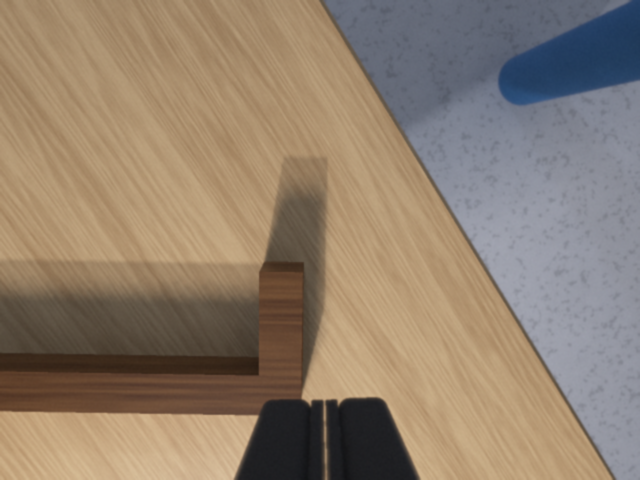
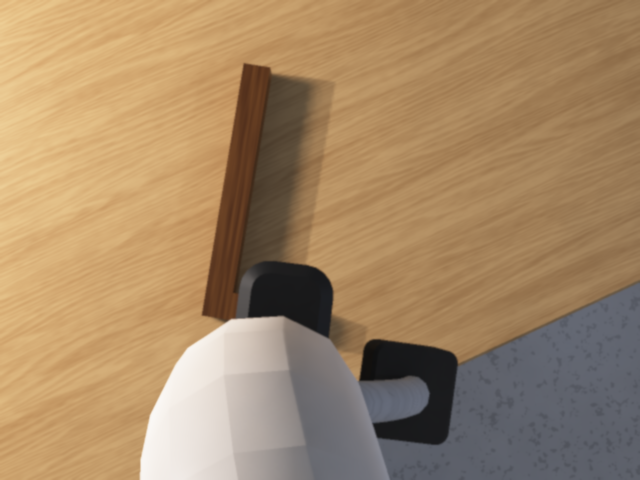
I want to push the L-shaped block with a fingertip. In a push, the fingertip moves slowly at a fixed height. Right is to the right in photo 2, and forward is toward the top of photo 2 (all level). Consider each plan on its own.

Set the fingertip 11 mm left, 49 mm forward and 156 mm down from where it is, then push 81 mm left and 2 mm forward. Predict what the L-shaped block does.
It slides, and turns clockwise by about 30° (seen from above).

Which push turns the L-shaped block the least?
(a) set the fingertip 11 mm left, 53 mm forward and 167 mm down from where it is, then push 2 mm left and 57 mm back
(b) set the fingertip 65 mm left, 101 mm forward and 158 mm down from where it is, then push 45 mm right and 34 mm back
(b)

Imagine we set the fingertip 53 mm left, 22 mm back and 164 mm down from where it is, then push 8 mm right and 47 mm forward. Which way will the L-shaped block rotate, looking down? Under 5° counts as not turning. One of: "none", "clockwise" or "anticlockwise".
none

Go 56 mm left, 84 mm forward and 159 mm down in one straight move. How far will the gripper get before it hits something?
About 178 mm

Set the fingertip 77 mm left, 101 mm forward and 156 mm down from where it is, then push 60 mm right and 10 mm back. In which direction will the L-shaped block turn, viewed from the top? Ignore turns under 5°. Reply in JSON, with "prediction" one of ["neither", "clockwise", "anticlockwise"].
{"prediction": "clockwise"}

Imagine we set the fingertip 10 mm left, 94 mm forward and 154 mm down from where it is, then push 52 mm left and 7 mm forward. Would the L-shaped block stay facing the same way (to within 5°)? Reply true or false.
false

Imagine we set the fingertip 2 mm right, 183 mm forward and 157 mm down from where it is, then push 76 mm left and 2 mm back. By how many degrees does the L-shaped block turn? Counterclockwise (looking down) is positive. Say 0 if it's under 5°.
27

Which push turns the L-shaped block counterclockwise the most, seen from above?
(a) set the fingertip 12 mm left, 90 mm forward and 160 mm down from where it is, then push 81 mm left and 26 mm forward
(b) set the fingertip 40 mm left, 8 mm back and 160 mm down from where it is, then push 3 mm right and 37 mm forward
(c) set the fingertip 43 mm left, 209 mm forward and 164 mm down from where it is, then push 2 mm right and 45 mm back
(a)
